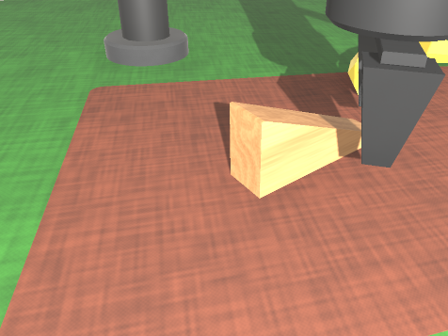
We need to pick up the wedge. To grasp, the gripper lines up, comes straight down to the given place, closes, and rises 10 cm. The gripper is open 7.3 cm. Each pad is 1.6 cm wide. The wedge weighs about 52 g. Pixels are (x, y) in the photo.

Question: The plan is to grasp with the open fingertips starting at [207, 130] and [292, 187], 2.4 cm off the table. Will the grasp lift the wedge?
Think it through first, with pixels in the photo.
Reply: Way in: clear.
The fingers overlap it by 2.4 cm from their tips.
Width at the pads: 2.7 cm
Once gripped, the pads press on it head-on.
Weight: about 52 g
Center of mass: [297, 140], 4.0 cm horizontally from the middle of where it's gripped
The pads can hold that.
Answer: Yes
